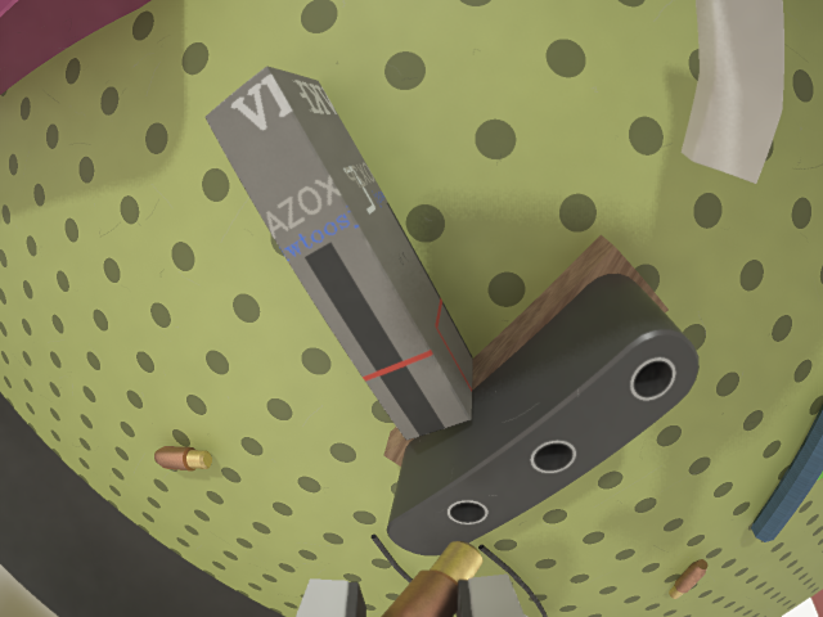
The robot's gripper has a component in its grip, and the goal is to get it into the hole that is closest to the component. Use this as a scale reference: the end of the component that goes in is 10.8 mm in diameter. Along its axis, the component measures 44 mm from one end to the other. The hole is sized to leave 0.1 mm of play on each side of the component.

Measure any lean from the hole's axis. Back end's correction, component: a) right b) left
a
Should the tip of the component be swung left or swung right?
It should be swung left.
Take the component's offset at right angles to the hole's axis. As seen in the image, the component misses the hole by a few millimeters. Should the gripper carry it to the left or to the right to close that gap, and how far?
To the left, 0.8 mm
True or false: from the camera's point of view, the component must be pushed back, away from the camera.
True
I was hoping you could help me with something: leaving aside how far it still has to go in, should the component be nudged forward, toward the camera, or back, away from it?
back
